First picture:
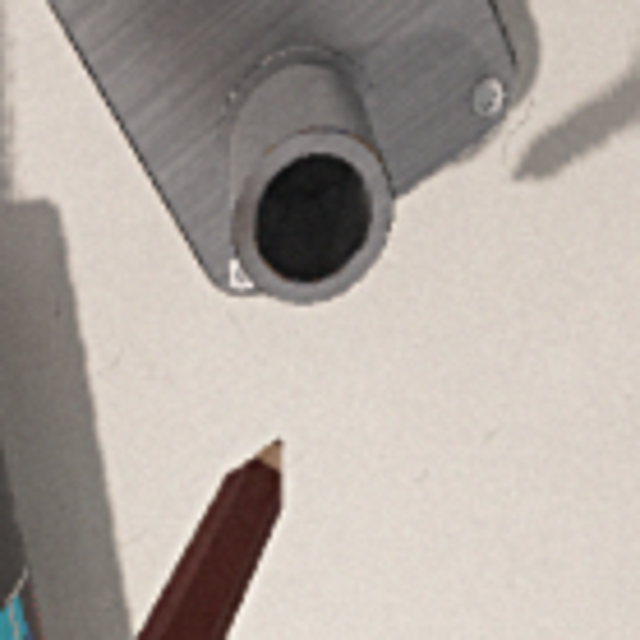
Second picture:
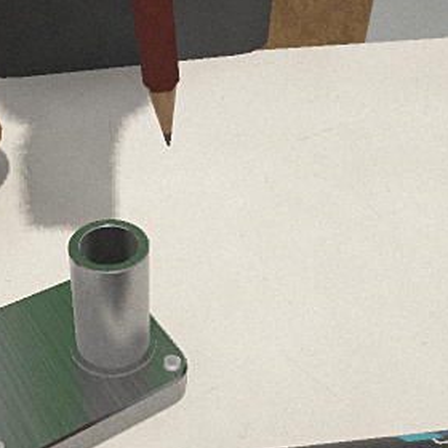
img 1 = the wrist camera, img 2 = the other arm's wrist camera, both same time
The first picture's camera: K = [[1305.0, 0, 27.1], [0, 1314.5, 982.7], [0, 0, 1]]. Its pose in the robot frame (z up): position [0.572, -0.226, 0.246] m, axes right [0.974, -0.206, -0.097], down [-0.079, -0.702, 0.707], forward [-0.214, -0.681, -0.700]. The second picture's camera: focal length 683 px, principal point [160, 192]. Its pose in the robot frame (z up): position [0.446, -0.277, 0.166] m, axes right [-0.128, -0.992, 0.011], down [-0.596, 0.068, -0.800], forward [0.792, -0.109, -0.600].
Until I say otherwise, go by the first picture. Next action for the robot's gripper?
Tilt the held component's tail end 10° right and 8° away from the camera, pivoting on its leading end. Shift the held component 7.7 mm right and 13.5 mm towards the camera. Then slide it straight in.
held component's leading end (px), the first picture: [279, 440]
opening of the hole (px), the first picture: [312, 221]
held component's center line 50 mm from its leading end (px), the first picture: [198, 606]
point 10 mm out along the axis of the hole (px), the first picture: [316, 244]
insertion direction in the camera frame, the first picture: [0.10, -0.71, 0.70]
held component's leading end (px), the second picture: [168, 144]
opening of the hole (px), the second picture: [108, 244]
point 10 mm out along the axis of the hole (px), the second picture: [107, 214]
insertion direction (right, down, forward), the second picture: [-0.01, 0.80, 0.60]
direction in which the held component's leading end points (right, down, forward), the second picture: [0.09, 0.66, 0.74]
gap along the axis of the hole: 33.9 mm
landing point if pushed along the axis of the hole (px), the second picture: [166, 257]
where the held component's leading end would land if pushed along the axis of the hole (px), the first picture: [269, 340]

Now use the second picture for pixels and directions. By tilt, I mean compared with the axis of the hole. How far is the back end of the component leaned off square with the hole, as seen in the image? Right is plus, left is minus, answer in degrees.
-6°

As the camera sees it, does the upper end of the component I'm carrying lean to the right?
No
